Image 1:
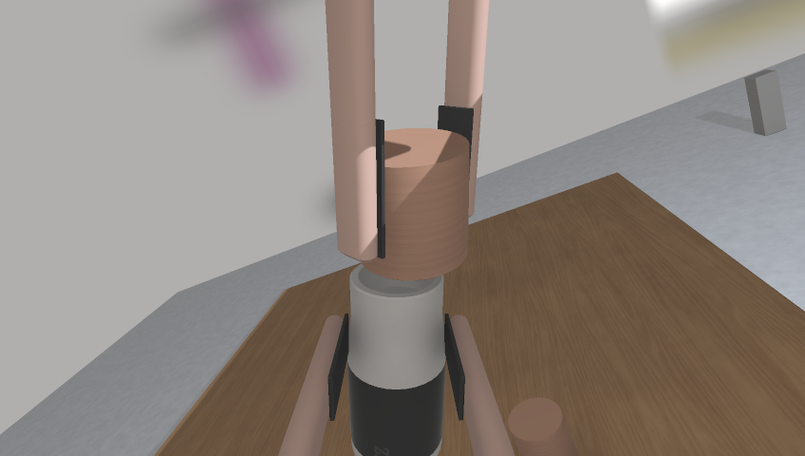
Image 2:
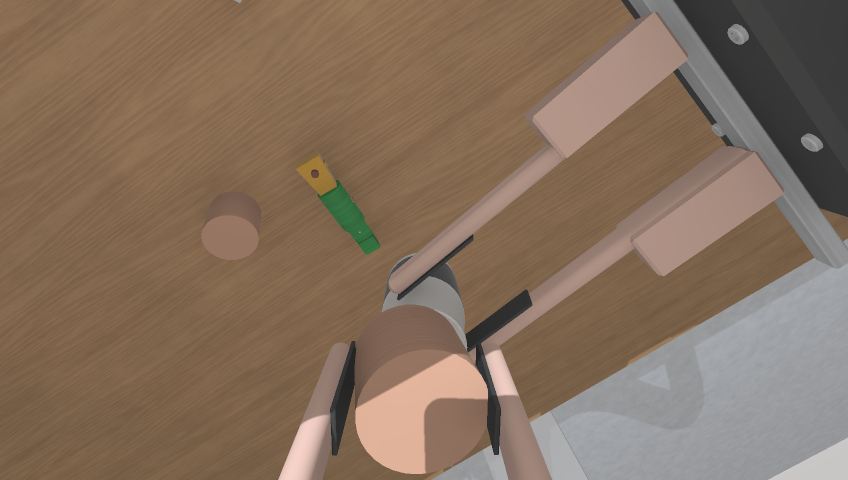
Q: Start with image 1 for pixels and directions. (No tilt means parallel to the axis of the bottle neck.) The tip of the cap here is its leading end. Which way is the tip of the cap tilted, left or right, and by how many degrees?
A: Right, 4 degrees
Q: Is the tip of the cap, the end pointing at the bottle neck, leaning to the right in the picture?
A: Yes
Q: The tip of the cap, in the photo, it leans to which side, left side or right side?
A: right
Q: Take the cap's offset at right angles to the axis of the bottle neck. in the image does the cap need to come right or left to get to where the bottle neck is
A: left
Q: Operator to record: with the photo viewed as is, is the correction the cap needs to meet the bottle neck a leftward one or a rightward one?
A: Leftward
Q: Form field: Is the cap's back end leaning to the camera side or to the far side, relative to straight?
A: The back end leans 7° to the camera side.
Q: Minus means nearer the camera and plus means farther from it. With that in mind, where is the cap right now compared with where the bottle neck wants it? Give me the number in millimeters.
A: +2 mm
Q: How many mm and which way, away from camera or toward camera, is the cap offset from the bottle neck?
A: 2 mm away from the camera.
